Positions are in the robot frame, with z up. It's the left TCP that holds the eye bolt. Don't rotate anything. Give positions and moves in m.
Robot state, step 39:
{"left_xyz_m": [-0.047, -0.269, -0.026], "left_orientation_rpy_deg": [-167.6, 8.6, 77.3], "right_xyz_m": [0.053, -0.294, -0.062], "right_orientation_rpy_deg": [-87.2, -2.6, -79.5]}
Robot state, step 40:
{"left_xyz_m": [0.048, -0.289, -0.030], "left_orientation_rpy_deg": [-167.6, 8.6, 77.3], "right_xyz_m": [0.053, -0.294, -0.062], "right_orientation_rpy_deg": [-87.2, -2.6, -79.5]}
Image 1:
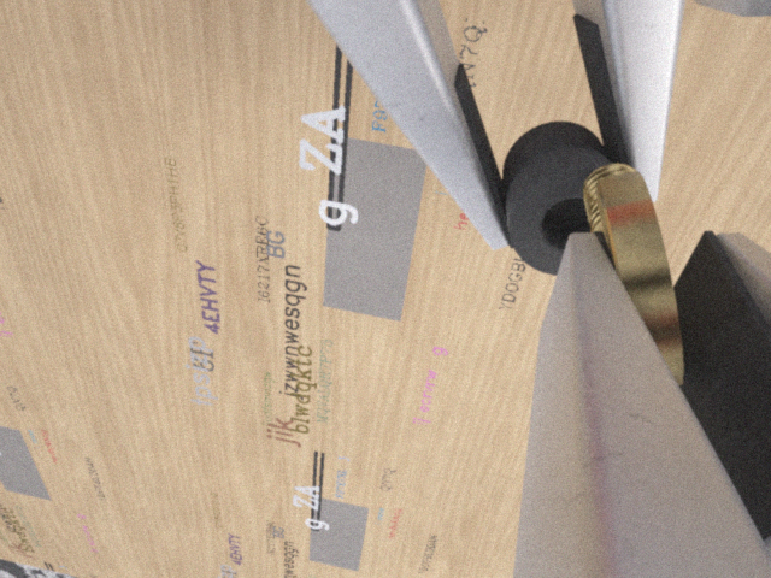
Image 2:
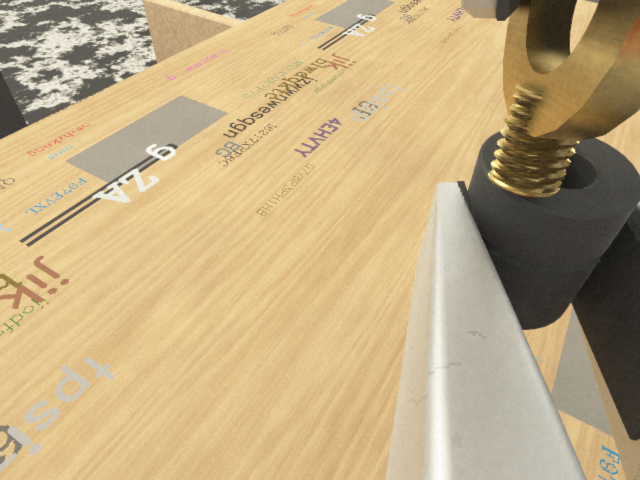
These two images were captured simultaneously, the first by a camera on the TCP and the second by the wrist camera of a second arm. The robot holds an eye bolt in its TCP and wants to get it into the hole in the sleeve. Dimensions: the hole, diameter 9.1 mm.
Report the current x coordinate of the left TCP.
0.048
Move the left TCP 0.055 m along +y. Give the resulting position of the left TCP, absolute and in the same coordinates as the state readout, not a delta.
[0.048, -0.234, -0.030]
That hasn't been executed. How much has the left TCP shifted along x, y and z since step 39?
[0.095, -0.020, -0.004]
